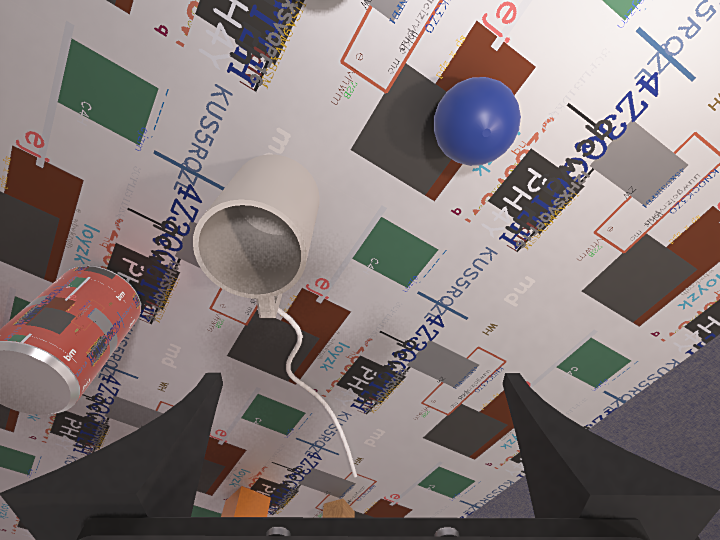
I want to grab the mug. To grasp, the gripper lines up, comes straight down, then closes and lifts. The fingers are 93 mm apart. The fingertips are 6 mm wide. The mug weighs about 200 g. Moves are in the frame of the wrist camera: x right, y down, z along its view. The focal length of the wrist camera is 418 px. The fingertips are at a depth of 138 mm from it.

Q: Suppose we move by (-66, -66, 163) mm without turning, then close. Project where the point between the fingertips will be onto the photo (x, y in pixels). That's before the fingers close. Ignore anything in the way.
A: (269, 228)

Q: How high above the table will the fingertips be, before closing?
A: 53 mm

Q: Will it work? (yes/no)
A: yes
